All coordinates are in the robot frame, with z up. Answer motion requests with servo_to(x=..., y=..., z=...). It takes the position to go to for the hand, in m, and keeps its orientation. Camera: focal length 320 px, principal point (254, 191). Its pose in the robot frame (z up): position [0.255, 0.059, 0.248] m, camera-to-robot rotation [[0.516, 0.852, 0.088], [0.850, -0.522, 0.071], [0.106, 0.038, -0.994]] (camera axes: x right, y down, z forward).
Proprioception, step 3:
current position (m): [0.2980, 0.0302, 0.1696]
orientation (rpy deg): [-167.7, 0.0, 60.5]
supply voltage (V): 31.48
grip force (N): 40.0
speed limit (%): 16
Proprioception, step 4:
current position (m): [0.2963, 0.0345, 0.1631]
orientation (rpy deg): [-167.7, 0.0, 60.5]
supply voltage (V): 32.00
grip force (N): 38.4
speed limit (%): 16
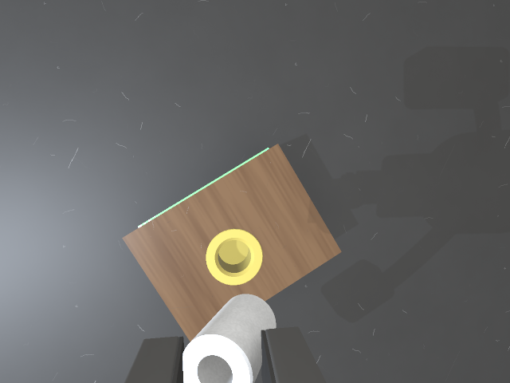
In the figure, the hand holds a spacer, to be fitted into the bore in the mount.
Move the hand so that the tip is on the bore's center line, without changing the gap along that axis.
servo_to(x=0.2966, y=0.0337, z=0.1631)
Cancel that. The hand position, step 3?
[0.2980, 0.0302, 0.1696]
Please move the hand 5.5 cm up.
servo_to(x=0.2963, y=0.0345, z=0.2181)
